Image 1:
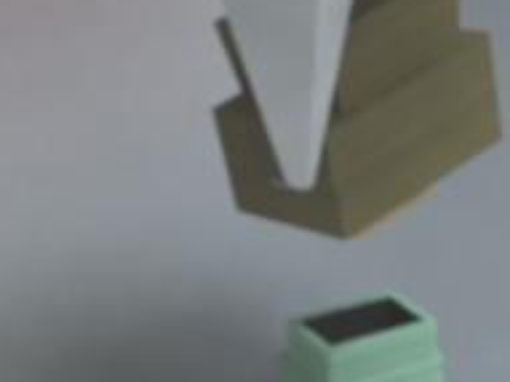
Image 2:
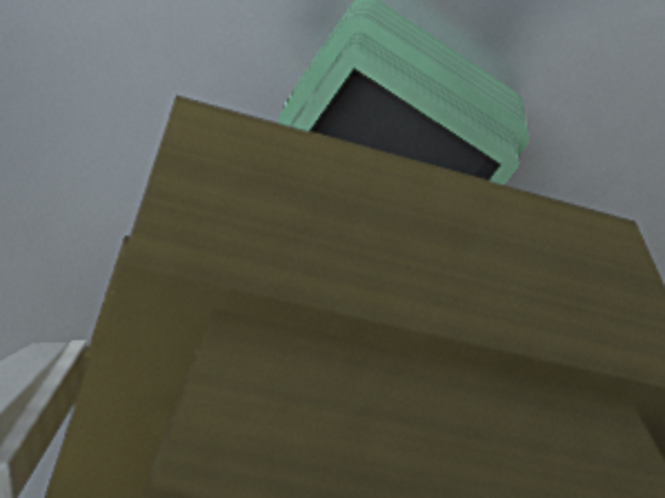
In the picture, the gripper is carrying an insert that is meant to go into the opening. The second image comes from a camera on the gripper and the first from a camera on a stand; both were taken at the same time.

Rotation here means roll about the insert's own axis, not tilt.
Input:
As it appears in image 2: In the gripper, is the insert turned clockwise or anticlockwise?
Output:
Clockwise

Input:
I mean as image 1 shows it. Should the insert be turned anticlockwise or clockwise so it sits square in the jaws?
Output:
Anticlockwise

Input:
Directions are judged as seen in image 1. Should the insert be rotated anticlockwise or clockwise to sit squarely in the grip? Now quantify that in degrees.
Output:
Anticlockwise, 22°

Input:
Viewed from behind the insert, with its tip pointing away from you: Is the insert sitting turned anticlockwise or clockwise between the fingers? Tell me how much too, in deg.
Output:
Clockwise, 22°
